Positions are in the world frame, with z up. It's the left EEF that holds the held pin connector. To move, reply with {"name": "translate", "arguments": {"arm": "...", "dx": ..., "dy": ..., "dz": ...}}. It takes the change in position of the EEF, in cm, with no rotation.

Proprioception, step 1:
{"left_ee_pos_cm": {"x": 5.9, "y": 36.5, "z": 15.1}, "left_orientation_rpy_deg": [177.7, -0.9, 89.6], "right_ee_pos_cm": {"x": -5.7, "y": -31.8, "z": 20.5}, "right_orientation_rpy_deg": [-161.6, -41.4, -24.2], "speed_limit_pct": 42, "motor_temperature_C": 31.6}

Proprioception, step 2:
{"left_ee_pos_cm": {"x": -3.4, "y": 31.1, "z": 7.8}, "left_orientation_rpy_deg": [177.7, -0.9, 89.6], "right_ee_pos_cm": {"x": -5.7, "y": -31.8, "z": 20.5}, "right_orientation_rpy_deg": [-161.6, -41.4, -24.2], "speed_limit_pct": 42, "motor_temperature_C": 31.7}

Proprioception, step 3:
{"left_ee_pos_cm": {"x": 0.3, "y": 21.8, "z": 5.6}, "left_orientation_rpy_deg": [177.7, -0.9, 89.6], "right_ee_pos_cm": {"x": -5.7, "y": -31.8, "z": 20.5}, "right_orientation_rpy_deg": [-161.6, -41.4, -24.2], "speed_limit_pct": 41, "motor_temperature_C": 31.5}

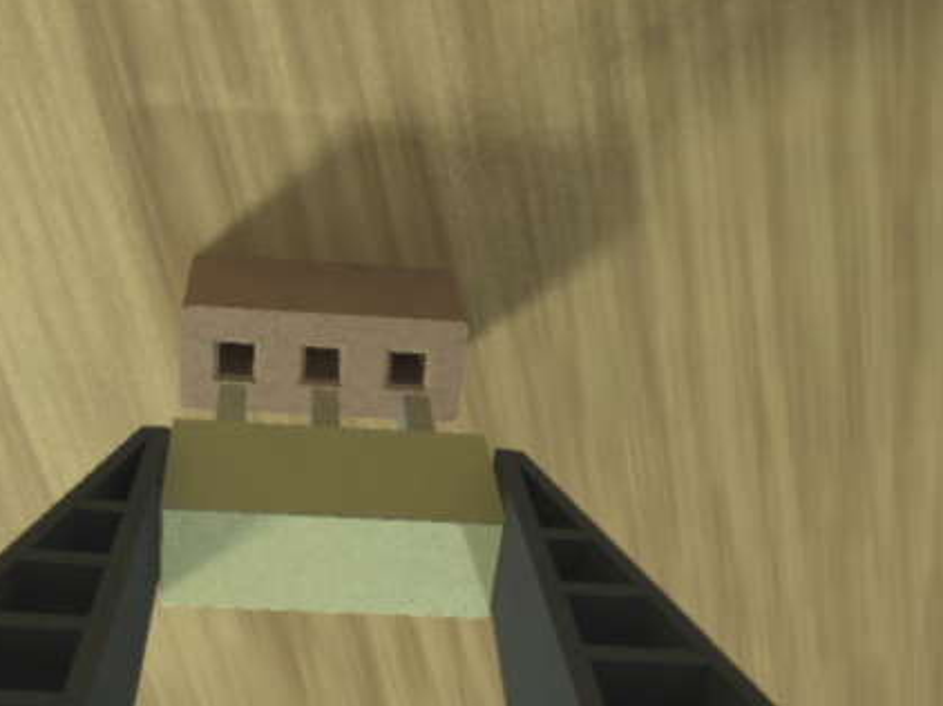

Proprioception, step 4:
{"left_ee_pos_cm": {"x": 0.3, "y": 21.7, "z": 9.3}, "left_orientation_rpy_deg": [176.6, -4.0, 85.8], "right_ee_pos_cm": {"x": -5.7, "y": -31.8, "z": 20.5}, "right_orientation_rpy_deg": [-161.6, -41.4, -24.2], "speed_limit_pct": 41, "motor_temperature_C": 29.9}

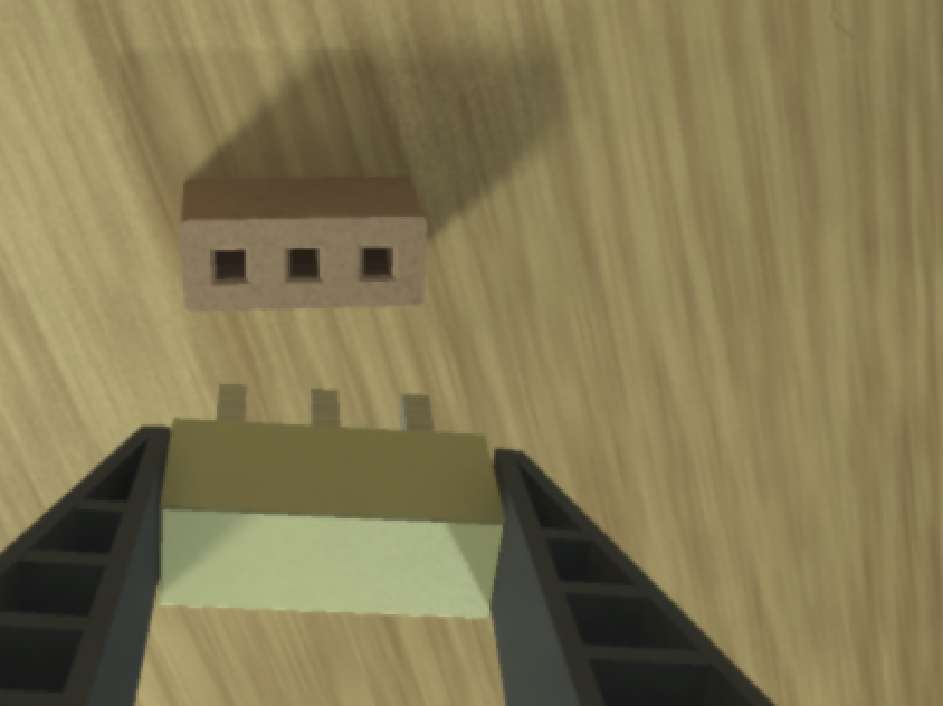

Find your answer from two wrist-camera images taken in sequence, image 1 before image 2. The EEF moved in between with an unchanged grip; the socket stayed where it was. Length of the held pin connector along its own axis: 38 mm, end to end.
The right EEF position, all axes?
{"x": -5.7, "y": -31.8, "z": 20.5}
